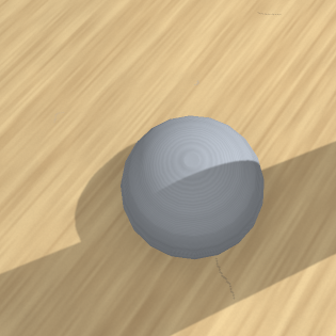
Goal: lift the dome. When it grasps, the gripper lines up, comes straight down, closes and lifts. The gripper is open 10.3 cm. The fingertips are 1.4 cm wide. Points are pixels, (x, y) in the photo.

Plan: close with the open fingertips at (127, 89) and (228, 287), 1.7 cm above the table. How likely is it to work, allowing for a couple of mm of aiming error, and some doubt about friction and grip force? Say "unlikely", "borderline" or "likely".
borderline
